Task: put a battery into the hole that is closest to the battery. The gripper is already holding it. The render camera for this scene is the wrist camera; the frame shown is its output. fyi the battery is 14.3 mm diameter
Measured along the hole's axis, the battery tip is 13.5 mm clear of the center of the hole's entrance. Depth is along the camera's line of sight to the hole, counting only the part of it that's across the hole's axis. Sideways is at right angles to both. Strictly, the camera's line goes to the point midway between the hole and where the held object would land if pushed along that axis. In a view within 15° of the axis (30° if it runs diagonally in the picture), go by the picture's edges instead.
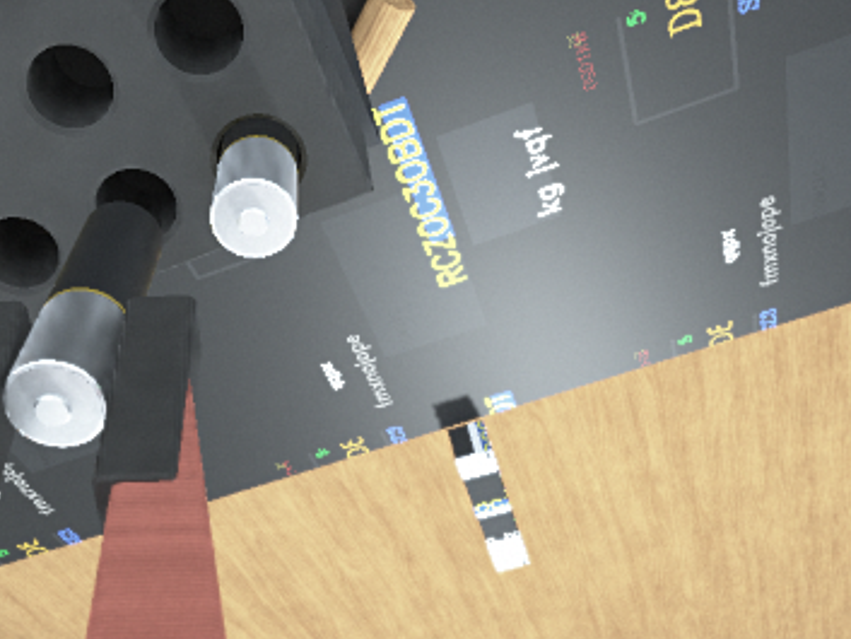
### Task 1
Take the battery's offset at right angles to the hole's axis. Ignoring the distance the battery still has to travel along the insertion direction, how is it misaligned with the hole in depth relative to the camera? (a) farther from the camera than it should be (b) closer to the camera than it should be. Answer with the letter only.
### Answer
b
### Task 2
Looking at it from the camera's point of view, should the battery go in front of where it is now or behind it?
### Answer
behind
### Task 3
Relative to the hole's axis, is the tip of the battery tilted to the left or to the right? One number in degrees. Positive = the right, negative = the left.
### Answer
+2
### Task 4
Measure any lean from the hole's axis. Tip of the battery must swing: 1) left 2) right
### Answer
1
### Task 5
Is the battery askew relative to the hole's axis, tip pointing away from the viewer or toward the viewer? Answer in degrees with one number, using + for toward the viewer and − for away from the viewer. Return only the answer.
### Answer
+1
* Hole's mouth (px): (135, 209)
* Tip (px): (123, 236)
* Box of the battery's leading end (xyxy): [83, 200, 163, 271]
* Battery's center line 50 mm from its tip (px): (53, 406)
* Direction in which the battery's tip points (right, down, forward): [0.04, -0.47, 0.88]
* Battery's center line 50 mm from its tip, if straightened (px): (66, 406)
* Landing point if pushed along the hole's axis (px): (134, 204)
